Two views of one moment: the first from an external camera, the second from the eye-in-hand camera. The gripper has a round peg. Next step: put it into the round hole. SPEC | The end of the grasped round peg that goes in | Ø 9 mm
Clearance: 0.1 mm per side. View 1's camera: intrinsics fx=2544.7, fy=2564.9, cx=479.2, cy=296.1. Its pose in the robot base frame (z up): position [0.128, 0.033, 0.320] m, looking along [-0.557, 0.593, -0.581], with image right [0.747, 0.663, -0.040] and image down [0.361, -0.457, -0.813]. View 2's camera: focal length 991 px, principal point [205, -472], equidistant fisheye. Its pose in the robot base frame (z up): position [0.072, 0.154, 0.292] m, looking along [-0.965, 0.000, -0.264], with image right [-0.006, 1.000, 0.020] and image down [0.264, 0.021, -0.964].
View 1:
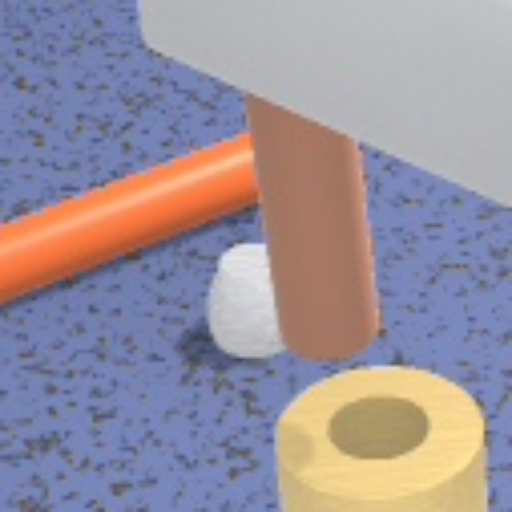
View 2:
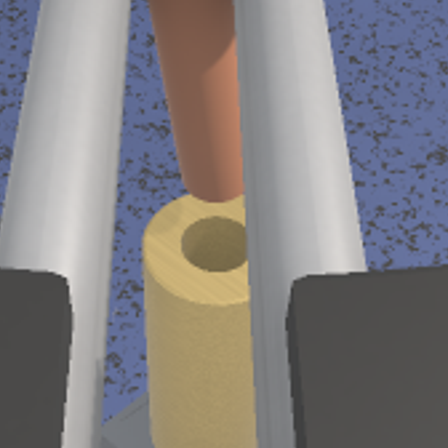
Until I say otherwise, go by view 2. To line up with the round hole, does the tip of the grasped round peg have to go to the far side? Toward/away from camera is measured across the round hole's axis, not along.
No

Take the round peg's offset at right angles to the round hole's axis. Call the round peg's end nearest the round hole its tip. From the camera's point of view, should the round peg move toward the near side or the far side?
Toward the near side.

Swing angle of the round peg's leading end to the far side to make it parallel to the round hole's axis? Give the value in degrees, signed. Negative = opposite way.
-4

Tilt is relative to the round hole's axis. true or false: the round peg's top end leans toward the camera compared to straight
true

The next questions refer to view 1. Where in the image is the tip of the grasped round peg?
[329, 330]

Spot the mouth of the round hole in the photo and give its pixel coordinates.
[378, 427]

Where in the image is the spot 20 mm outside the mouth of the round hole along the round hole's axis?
[363, 243]

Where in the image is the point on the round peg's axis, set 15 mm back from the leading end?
[312, 203]

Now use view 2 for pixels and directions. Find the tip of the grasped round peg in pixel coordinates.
[218, 177]

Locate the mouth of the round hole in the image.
[217, 243]

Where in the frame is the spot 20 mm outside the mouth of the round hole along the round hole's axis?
[222, 153]

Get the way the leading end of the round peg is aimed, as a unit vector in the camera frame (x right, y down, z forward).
[0.09, 0.94, 0.33]

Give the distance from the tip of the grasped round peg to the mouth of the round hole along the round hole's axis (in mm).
8.4

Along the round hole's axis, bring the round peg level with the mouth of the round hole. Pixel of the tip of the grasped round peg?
[216, 213]

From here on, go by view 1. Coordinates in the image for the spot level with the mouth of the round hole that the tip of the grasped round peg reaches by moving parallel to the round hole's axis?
[336, 405]

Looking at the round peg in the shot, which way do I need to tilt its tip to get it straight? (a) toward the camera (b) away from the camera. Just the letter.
a

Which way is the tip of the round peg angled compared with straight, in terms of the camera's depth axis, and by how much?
Away from the camera, 7°
